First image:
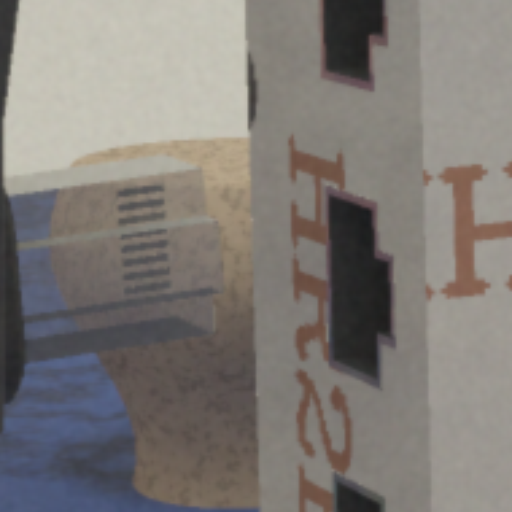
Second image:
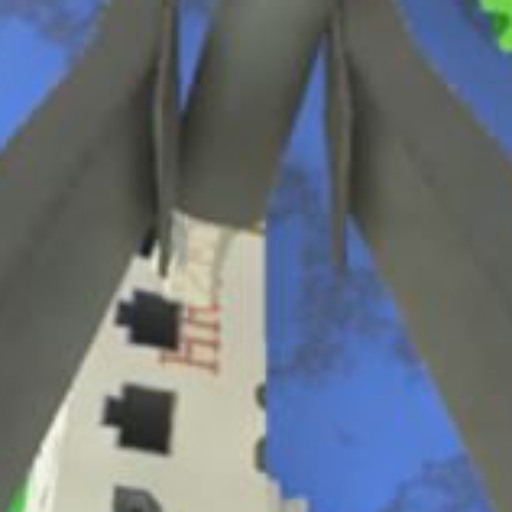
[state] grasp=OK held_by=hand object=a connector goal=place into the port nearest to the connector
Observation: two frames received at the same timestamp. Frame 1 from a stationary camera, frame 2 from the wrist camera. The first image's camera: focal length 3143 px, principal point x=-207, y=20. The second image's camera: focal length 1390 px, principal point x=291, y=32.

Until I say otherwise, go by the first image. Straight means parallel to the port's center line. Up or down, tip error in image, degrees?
Up 2.3°

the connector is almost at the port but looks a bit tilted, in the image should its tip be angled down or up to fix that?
its tip should be angled down.

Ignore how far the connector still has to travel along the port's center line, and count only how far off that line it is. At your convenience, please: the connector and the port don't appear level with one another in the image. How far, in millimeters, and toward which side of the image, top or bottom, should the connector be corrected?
Toward the bottom, 4.2 mm

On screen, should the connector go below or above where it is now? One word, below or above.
below

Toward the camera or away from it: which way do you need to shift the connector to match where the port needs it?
Toward
